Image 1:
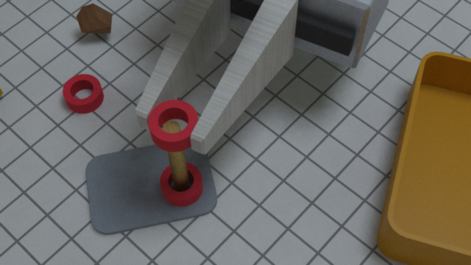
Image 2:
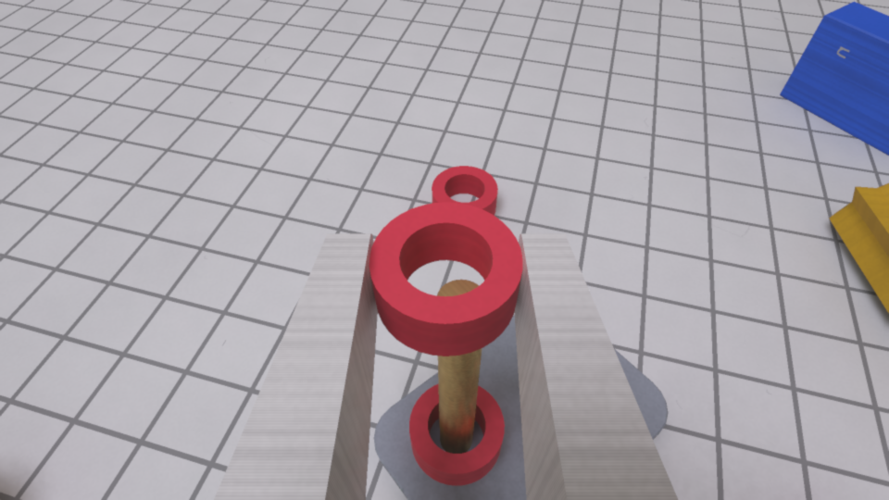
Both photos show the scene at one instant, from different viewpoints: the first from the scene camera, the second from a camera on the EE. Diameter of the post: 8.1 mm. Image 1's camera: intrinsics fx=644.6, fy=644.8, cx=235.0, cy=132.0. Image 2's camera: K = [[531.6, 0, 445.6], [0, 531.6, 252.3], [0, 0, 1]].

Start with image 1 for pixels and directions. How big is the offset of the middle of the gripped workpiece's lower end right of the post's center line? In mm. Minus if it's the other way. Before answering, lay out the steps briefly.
Bottom at [175, 131], post at [171, 128]
Gap along the axis ≈ 0.2 mm
Pushed straight on, it lands at [175, 131]
Its miss has a component of 2.9 px right
Scale that way ≈ 2.18 px/mm
Offset = 2.9 / 2.18 = 1.3 mm
Final answer: 1.3

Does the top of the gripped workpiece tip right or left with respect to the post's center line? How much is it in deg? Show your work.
Bottom at [175, 131]
10 mm back along its center line: [173, 119]
If it were straight, that would be at [173, 119]
The difference has a component of 0.1 px right
At about 2.25 px/mm, that's 0.1 / 2.25 = 0.0 mm
Its top leans asin(0.0 / 10) = 0° that way
Final answer: 0°

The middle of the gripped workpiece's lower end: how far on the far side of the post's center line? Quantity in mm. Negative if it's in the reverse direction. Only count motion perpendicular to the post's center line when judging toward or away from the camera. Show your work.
Image 1: bottom at [175, 131], post at [171, 128]
Image 2: bottom at [446, 294], post at [461, 299]
Let g be the gap along the axis, d the offset away from image 1's camera, and s the offset to the right in image 1
s ≈ 1.3 mm
In image 1 it looks -1.8 mm out along the axis: 0.54 g + 0.84 d = -1.8
In image 2 it looks 0.8 mm out along the axis: 0.56 g - 0.63 d - 0.54 s = 0.8
Solving: g = 0.2 mm, d = -2.2 mm
Final answer: -2.2
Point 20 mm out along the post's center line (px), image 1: [167, 103]
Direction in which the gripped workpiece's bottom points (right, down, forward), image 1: [0.01, 0.53, 0.85]
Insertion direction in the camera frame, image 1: [0.01, 0.52, 0.85]
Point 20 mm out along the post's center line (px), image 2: [464, 213]
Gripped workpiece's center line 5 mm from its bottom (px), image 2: [446, 275]
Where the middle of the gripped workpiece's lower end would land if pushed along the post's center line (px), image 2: [446, 294]
